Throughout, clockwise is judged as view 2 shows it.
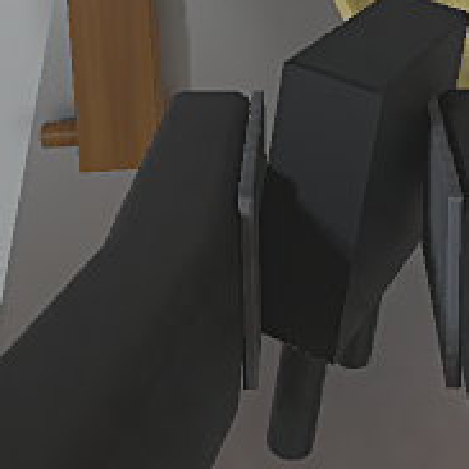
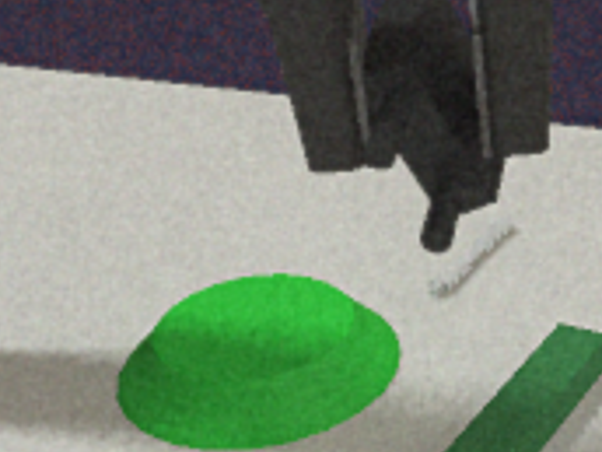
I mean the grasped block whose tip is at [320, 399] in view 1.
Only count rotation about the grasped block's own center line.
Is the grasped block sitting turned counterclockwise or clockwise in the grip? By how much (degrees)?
Counterclockwise, 24°
